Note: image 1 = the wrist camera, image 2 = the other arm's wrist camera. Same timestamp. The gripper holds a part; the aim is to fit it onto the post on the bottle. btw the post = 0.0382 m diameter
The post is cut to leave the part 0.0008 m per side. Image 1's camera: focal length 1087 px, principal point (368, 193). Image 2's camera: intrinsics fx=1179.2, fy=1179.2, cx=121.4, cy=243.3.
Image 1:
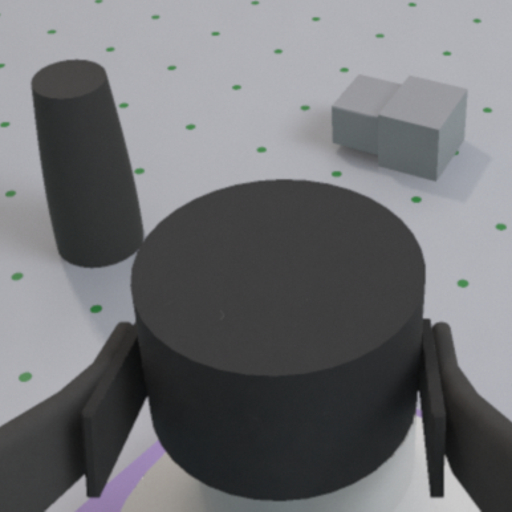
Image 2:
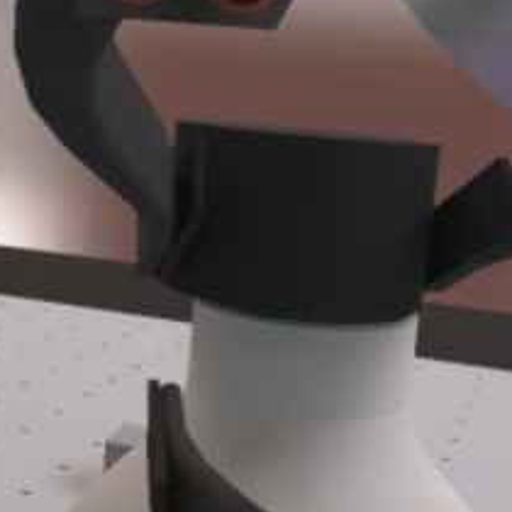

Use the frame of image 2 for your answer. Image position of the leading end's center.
(289, 292)
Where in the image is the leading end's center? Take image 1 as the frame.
(284, 391)
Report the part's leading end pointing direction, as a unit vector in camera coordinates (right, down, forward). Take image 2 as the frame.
[-0.09, 0.99, 0.13]
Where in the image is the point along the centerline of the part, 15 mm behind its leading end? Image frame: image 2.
(298, 205)
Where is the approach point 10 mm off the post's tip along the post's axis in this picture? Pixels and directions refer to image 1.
(300, 354)
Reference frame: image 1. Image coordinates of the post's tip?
(303, 396)
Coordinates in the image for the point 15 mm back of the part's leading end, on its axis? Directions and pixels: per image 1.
(281, 326)
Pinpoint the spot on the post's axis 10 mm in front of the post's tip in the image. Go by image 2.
(310, 243)
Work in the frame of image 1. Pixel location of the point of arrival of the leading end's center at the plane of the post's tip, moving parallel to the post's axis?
(285, 397)
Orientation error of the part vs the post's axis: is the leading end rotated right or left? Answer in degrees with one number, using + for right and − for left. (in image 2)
-1
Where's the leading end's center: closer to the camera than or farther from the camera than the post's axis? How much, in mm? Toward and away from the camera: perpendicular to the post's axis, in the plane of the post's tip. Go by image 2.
1.0 mm closer
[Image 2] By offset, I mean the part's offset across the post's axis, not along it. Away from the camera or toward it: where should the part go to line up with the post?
Away from it
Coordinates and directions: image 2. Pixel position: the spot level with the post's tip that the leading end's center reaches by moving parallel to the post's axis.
(288, 300)
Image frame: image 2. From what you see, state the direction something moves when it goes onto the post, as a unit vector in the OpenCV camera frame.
[-0.07, 0.99, 0.14]
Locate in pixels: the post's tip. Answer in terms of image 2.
(305, 301)
